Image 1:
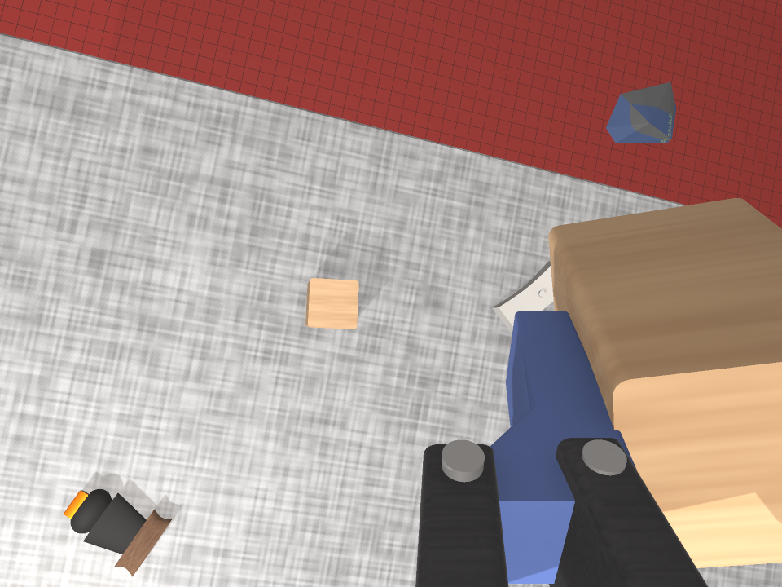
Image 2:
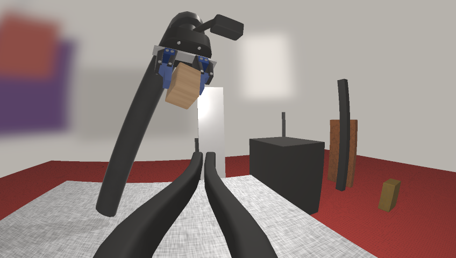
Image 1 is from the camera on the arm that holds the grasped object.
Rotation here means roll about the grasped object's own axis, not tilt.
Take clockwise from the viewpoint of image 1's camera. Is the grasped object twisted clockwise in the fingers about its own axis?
No
